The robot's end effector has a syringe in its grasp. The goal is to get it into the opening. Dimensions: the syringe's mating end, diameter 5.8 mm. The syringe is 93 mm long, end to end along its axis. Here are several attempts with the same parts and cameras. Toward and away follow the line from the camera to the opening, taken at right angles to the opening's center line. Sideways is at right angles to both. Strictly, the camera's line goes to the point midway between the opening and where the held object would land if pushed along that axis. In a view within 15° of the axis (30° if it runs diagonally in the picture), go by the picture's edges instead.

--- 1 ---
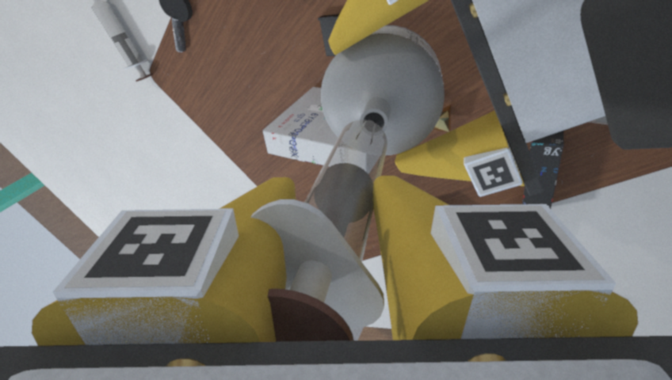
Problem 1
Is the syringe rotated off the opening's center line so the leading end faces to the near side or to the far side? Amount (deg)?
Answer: Far side, 1 degree
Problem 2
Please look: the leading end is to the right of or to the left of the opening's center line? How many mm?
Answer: Left, 1.3 mm
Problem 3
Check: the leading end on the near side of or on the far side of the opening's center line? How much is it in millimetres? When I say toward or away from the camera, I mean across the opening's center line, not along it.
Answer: Far side, 0.6 mm
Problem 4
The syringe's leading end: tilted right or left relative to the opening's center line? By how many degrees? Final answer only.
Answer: Right, 1 degree
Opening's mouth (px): (373, 122)
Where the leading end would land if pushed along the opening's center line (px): (370, 123)
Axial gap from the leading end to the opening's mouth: 2.9 mm

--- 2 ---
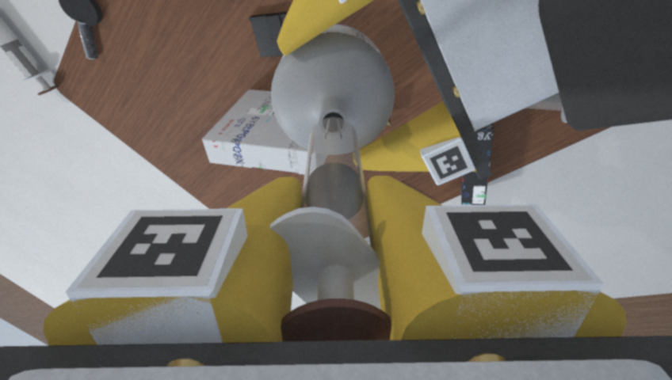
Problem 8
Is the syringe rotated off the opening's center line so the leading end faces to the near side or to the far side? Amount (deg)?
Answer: 0 degrees
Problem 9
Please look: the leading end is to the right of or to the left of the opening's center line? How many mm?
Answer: 0.0 mm
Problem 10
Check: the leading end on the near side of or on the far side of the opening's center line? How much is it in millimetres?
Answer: 0.0 mm
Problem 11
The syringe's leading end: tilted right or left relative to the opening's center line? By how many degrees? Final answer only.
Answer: 0 degrees
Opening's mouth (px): (333, 122)
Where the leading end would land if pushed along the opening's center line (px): (333, 122)
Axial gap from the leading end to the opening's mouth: 0.1 mm

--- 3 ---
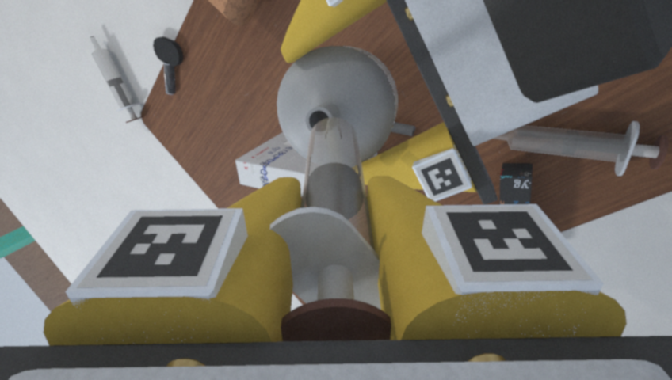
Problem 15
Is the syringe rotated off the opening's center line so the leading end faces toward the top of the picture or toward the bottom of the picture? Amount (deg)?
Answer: Up, 11 degrees
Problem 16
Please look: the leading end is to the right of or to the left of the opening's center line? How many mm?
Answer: Right, 5.7 mm
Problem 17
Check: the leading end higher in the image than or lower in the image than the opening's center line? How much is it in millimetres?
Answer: Lower, 0.2 mm
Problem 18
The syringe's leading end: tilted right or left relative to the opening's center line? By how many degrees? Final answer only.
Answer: Left, 13 degrees
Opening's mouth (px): (319, 121)
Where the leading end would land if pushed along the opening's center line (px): (333, 122)
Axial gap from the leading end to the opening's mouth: 0.8 mm

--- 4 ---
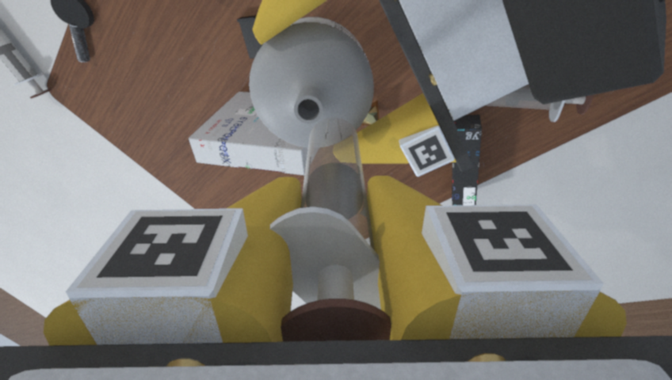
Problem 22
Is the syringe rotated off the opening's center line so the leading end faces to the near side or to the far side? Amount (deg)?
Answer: Near side, 2 degrees
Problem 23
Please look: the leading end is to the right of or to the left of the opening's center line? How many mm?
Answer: Right, 9.7 mm
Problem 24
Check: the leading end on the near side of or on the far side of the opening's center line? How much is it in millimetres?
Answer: Far side, 3.6 mm
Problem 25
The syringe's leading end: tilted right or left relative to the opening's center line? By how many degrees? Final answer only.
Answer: 0 degrees
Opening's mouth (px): (308, 109)
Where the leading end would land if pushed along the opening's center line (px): (333, 121)
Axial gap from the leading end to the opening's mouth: 1.3 mm

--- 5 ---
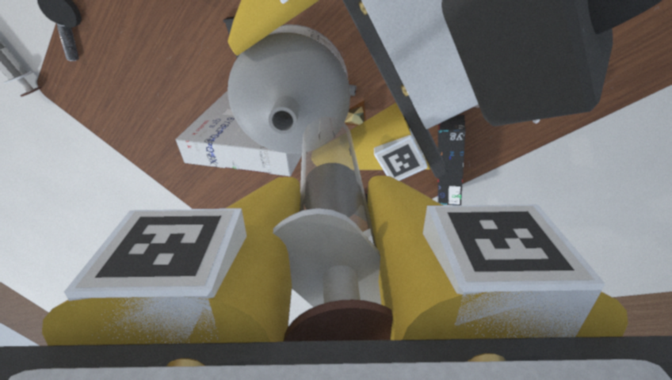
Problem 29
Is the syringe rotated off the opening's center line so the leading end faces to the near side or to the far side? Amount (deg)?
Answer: 0 degrees
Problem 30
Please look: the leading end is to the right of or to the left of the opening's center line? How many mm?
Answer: Right, 16.0 mm
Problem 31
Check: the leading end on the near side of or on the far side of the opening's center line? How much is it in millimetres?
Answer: Near side, 4.0 mm
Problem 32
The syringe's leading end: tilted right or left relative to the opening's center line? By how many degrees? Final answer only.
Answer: Left, 3 degrees
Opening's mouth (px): (282, 120)
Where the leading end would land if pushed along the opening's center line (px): (325, 119)
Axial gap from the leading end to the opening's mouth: 2.8 mm

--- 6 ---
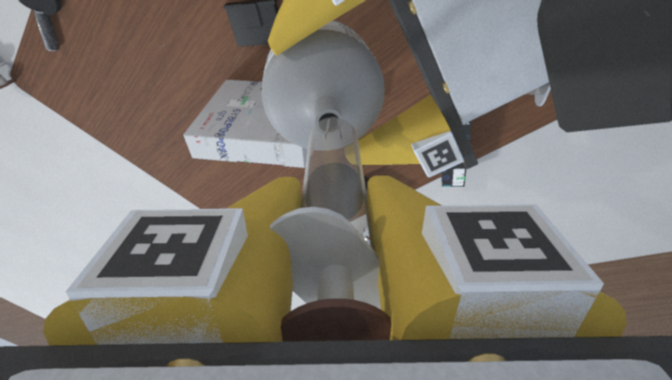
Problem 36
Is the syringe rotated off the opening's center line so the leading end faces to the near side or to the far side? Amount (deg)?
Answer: Far side, 4 degrees
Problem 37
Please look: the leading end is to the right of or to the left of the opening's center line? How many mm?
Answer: Right, 1.6 mm
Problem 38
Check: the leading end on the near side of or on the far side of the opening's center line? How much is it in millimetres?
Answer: Near side, 0.5 mm
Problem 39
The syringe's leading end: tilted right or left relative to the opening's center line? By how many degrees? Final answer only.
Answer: Right, 4 degrees
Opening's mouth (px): (329, 122)
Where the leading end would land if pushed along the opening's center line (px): (332, 120)
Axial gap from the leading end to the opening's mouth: 1.8 mm

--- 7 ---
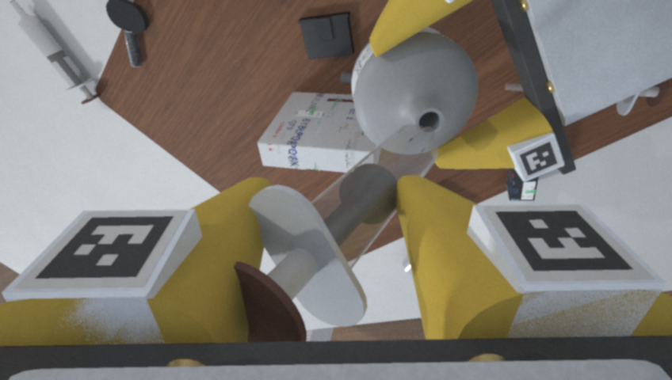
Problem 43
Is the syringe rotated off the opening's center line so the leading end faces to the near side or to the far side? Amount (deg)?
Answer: Far side, 20 degrees
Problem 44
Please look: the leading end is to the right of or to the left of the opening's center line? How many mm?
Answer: Left, 2.2 mm
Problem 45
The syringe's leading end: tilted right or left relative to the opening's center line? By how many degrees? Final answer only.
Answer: Right, 25 degrees
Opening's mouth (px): (429, 122)
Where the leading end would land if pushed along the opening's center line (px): (423, 124)
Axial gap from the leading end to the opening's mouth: 7.9 mm

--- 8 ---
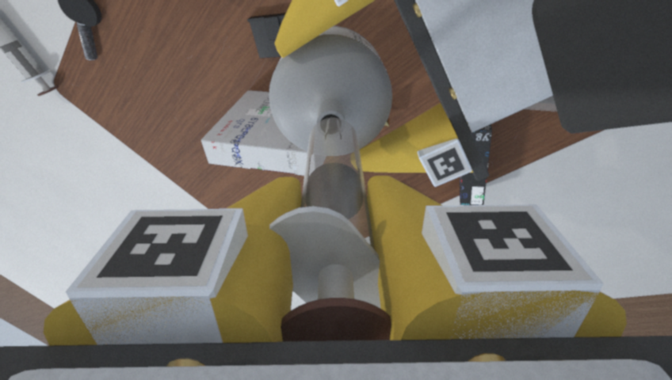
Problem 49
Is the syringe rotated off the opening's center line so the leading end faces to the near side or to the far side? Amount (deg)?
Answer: 0 degrees
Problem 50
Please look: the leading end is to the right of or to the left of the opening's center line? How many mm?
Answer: Right, 0.9 mm
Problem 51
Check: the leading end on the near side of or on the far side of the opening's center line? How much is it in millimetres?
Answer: Near side, 0.7 mm
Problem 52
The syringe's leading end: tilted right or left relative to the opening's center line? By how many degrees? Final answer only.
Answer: 0 degrees
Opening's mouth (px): (330, 124)
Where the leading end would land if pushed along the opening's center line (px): (333, 122)
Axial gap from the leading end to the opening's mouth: 0.4 mm
